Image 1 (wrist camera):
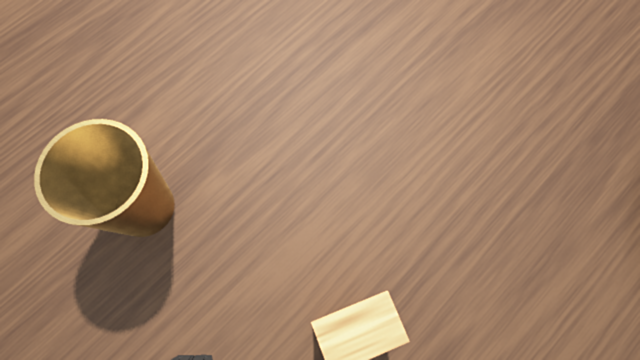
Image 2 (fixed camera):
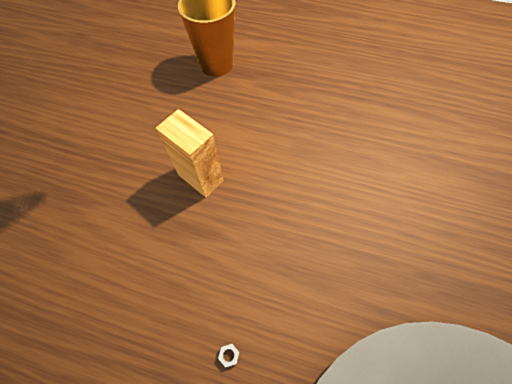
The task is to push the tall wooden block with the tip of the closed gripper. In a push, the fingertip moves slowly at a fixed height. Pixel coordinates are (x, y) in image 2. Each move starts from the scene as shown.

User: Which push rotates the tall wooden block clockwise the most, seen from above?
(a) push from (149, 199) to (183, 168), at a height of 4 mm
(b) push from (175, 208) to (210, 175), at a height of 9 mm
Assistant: (a)
